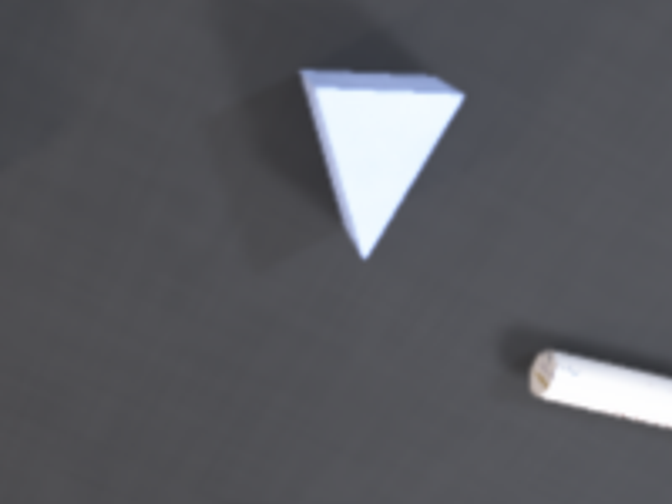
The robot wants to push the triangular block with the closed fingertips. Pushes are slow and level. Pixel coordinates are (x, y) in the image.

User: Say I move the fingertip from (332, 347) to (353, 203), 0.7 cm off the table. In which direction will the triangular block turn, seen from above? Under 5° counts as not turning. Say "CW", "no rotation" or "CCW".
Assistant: no rotation
